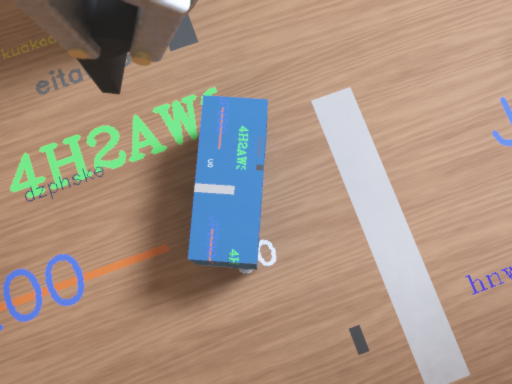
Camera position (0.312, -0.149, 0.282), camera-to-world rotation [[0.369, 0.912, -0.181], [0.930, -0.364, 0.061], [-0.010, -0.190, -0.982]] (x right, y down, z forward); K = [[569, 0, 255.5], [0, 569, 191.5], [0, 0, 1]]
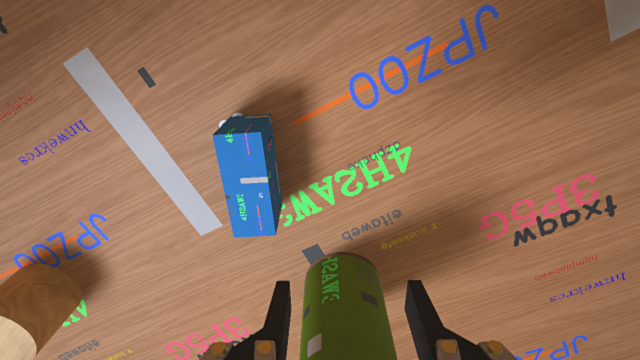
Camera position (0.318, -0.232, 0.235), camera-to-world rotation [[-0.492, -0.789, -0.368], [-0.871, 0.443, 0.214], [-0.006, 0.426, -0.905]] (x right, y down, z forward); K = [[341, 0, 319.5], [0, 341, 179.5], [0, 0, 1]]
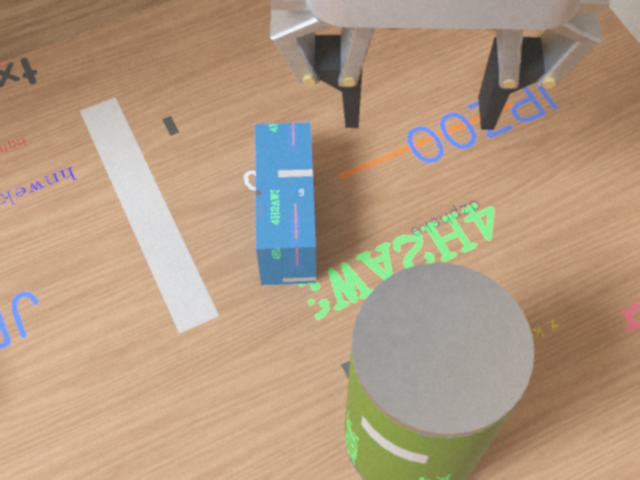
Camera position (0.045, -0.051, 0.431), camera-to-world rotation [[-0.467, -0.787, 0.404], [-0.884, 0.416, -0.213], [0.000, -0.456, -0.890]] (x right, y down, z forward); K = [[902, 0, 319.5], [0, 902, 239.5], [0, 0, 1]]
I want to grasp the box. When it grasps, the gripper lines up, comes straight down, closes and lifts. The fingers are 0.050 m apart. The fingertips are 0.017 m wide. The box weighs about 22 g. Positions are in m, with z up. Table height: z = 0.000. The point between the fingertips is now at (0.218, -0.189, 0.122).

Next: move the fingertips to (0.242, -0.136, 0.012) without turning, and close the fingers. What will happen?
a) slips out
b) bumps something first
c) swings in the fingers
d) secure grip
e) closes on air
d
